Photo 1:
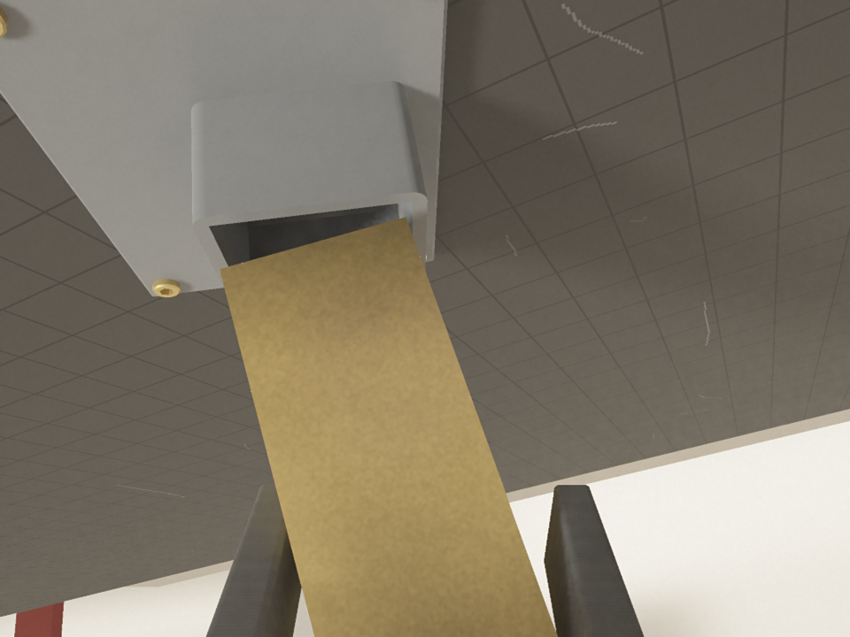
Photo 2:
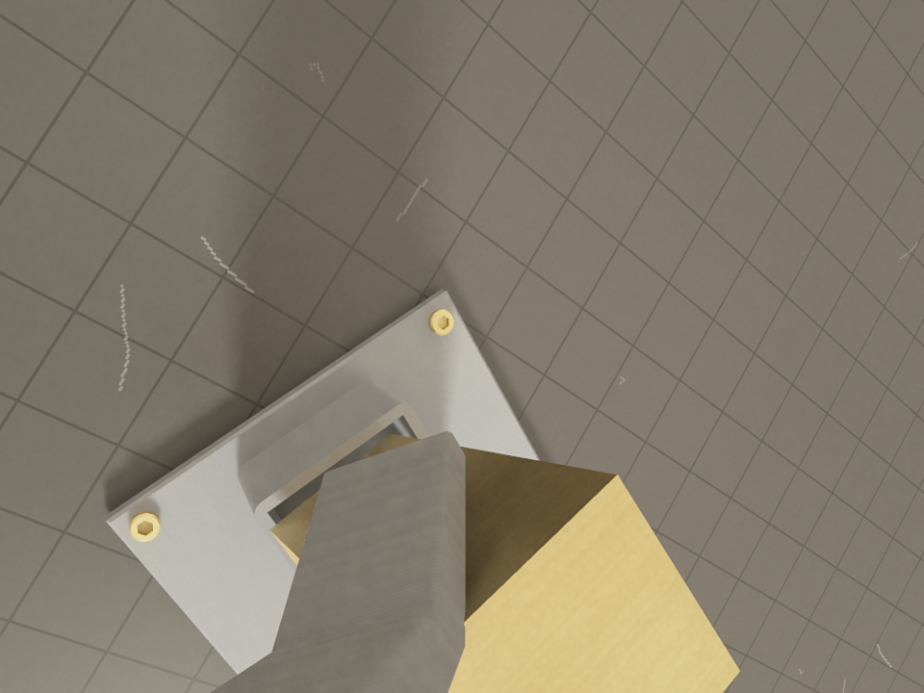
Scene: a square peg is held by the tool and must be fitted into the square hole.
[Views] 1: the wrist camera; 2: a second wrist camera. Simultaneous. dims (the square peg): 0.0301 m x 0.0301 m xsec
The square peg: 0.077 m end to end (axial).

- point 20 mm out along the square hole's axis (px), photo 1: (334, 365)
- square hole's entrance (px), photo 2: (377, 522)
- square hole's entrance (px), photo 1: (323, 265)
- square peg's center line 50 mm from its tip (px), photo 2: (483, 604)
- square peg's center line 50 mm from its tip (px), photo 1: (412, 562)
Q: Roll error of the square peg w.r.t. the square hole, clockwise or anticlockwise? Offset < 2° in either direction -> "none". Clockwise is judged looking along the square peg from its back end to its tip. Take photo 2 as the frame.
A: none
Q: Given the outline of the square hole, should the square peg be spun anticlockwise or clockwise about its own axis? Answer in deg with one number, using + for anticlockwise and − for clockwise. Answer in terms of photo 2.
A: 0
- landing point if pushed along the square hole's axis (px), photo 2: (367, 529)
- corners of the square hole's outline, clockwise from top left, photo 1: (208, 226), (412, 201), (412, 295), (252, 316)
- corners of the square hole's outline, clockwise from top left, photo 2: (267, 512), (403, 414), (474, 530), (352, 627)
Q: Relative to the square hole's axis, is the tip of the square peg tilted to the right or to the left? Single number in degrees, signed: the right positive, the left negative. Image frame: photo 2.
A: -1
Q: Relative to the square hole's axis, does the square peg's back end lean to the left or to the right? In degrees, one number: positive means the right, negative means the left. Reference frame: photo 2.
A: +1
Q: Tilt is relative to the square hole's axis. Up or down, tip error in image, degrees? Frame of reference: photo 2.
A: Down 12°
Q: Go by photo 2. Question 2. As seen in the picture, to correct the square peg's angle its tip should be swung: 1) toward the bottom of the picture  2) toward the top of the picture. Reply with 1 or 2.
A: 2
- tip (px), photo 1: (324, 279)
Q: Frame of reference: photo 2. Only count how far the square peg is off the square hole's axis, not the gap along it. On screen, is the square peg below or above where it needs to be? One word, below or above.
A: below
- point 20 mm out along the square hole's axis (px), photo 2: (411, 562)
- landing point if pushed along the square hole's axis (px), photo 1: (322, 258)
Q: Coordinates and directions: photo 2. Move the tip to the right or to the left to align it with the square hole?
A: right
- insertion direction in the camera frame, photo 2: [-0.41, -0.16, 0.90]
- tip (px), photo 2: (374, 537)
